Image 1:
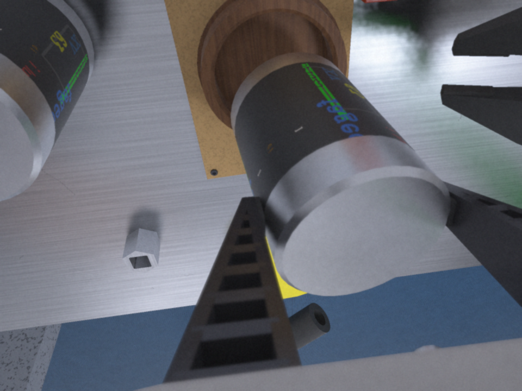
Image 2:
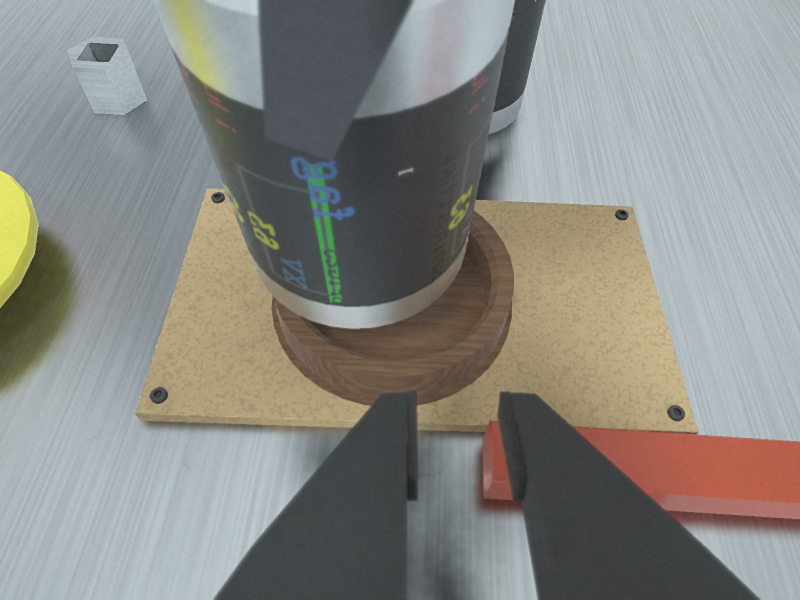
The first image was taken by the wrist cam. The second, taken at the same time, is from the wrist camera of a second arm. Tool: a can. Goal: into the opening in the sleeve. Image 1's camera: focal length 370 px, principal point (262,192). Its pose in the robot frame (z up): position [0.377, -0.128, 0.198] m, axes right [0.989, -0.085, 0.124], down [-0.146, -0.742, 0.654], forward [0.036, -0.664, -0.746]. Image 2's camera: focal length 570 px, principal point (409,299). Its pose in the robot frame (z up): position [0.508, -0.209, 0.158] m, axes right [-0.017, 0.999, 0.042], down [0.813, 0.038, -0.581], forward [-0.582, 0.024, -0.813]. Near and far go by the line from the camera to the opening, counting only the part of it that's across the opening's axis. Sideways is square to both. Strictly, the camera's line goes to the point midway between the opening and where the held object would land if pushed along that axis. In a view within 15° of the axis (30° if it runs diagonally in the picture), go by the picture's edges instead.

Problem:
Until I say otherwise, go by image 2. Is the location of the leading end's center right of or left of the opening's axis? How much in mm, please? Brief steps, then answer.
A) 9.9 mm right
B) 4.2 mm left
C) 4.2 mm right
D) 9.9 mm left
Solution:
Leading end at (359,237), opening at (393,268)
Gap along the axis ≈ 18.2 mm
Pushed straight in, it lands at (361,277)
Its miss has a component of 32.4 px left
Scale that way ≈ 3.28 px/mm
Offset = 32.4 / 3.28 = 9.9 mm
Answer: D

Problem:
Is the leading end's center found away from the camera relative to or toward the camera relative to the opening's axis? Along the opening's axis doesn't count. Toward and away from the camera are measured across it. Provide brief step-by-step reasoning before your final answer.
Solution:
Image 2: leading end at (359,237), opening at (393,268)
Image 1: leading end at (289,110), opening at (275,77)
Let g be the gap along the axis, d the offset away from image 2's camera, and s the offset to the right in image 2
s ≈ -9.9 mm
In image 2 it looks 8.4 mm out along the axis: 0.62 g + 0.78 d + 0.04 s = 8.4
In image 1 it looks 1.3 mm across the axis (right is positive): -0.98 d + 0.2 s = 1.3
Solving: g = 18.4 mm, d = -3.3 mm
Answer: Toward

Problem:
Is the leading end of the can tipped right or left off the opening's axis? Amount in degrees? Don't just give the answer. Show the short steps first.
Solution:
Leading end at (359,237)
30 mm back along its center line: (353,160)
If it were straight, that would be at (356,151)
The difference has a component of 2.4 px left
At about 4.31 px/mm, that's 2.4 / 4.31 = 0.6 mm
Its back end leans asin(0.6 / 30) = 1° that way, so its leading end points right
Answer: Right, 1°

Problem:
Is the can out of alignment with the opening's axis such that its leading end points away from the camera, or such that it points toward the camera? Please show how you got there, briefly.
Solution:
If it were straight, the can would be seen about 42° from end-on
It's seen about 36° from end-on
Its back end leans 42 - 36 = 6° toward the camera, so its leading end points away from the camera
Answer: Away
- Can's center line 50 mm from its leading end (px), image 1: (325,173)
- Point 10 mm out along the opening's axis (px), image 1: (278,86)
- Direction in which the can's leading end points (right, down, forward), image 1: [-0.22, -0.65, 0.73]
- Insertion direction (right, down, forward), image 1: [-0.12, -0.65, 0.75]
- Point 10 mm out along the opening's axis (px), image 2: (394,247)
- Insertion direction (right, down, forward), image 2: [-0.04, 0.58, 0.81]
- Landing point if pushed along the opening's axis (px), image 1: (283,93)
